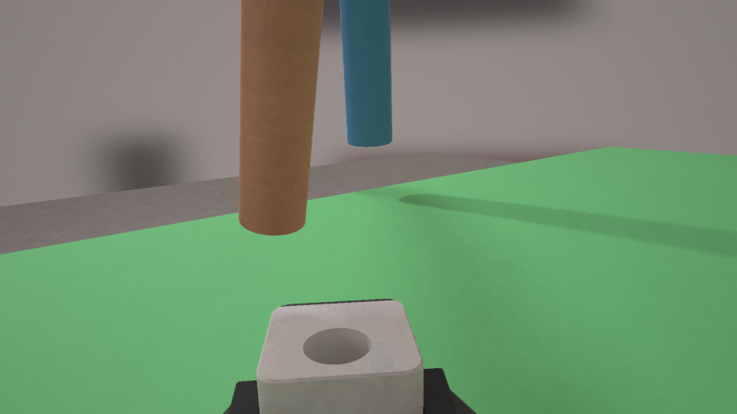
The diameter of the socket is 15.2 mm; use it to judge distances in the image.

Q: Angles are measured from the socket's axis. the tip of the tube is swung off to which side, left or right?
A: left

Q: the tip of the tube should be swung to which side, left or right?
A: right

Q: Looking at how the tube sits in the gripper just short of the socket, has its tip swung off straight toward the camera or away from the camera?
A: Its tip has swung 13° away from the camera.

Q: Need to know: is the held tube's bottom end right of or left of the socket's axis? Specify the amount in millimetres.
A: left, 13 mm

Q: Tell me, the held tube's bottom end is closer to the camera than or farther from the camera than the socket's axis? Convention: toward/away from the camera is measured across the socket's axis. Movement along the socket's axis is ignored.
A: farther

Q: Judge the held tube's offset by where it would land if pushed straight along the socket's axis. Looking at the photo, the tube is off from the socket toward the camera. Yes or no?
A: No

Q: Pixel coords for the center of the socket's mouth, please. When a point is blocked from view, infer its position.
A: (337, 344)

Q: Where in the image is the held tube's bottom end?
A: (272, 219)

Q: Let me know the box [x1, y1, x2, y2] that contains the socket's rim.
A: [302, 327, 371, 364]

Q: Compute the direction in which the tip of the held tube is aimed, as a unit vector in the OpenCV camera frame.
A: [-0.13, 0.90, 0.42]

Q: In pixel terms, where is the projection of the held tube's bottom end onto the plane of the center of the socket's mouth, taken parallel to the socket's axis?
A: (280, 325)

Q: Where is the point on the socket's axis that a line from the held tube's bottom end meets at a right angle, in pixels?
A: (332, 229)

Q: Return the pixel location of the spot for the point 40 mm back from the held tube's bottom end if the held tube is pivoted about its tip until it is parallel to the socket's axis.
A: (258, 32)

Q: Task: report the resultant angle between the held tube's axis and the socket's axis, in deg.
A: 14 degrees
